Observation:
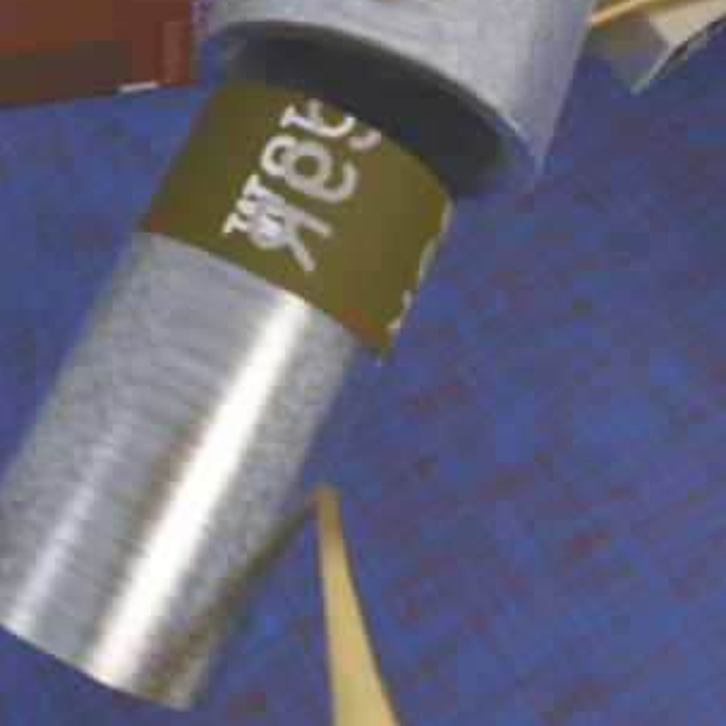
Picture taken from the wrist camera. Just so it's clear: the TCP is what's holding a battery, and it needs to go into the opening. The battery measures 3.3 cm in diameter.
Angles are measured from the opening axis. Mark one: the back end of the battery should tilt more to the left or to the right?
right
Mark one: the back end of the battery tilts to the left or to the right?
left
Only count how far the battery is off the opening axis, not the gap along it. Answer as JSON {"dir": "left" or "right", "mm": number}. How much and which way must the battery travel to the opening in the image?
{"dir": "right", "mm": 2.2}
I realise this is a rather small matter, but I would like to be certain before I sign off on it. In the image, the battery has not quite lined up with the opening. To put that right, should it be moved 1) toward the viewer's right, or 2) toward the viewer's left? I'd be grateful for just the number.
1
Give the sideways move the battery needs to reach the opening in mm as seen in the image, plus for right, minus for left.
+2.2 mm
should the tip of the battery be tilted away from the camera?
yes
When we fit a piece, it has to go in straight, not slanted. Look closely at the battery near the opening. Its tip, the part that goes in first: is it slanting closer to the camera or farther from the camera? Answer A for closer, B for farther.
A
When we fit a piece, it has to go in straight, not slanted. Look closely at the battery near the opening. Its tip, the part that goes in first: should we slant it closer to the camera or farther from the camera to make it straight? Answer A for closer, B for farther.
B
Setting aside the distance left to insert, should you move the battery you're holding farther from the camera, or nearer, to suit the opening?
Nearer
